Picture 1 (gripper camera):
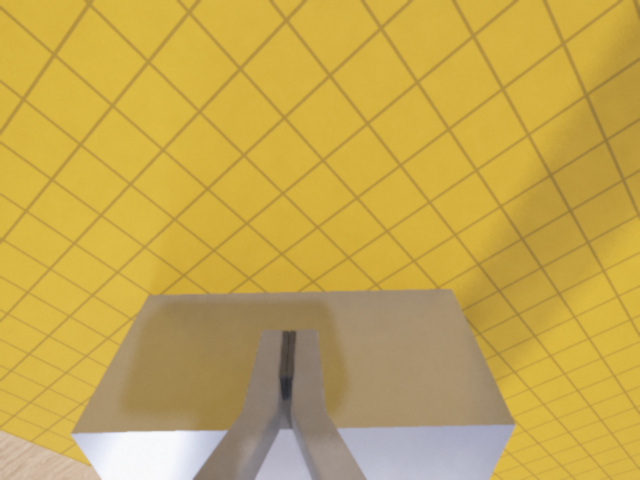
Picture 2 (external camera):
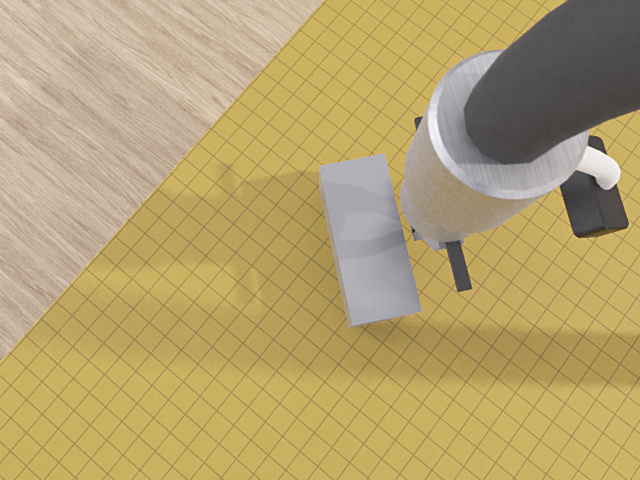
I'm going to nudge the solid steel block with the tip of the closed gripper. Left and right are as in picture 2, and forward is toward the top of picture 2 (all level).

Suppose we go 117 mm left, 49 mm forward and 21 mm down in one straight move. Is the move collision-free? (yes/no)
no
